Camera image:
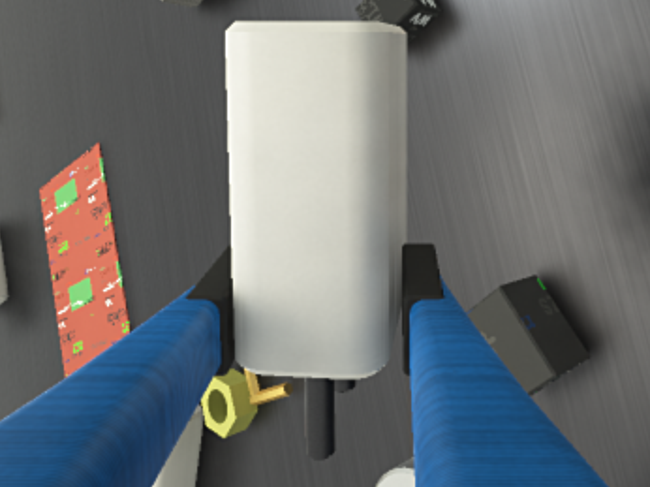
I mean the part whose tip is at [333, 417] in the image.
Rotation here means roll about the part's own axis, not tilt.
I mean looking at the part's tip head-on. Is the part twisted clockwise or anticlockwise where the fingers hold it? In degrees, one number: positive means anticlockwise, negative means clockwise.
5.7

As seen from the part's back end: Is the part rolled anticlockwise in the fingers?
no

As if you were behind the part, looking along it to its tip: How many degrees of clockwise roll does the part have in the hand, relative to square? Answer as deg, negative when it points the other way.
5.7

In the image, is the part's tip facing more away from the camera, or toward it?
away

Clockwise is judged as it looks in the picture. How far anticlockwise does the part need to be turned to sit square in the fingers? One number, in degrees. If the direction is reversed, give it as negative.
5.7
